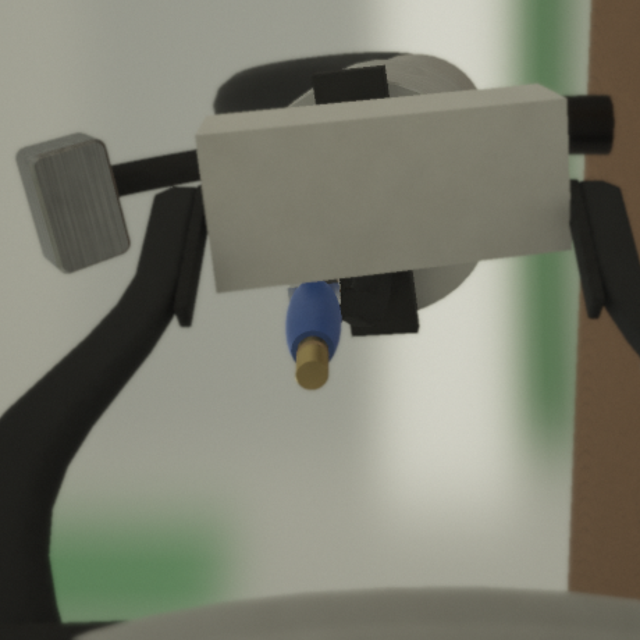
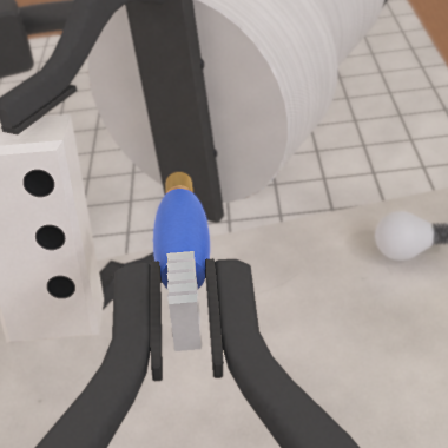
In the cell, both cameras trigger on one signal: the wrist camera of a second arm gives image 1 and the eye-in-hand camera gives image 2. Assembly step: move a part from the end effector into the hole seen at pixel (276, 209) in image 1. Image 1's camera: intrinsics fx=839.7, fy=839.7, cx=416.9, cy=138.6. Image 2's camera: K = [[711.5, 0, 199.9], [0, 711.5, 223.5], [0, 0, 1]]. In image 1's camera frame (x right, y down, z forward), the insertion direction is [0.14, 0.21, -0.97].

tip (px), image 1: (312, 375)
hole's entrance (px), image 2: (38, 183)
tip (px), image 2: (178, 183)
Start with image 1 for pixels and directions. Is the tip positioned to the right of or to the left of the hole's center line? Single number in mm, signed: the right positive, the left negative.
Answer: +6.9
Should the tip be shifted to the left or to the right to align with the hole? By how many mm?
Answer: left, 6.9 mm
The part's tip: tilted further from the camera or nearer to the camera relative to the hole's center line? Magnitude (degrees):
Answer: further, 0.3°
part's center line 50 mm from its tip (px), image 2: (184, 308)
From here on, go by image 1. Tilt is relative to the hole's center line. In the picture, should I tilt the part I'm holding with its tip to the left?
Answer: No
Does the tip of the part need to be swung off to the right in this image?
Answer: Yes.
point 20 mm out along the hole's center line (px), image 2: (25, 223)
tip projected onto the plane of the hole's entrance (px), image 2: (178, 182)
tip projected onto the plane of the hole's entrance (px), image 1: (312, 377)
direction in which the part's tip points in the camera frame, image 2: [-0.05, -0.53, 0.85]
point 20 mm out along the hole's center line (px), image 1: (278, 181)
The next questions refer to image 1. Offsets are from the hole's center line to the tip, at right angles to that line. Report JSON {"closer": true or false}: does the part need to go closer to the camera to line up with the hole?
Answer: {"closer": true}
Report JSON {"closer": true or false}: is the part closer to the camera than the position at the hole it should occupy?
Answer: {"closer": false}
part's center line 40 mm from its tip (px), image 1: (314, 295)
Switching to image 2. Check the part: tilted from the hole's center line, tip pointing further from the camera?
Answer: no
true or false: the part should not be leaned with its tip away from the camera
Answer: false
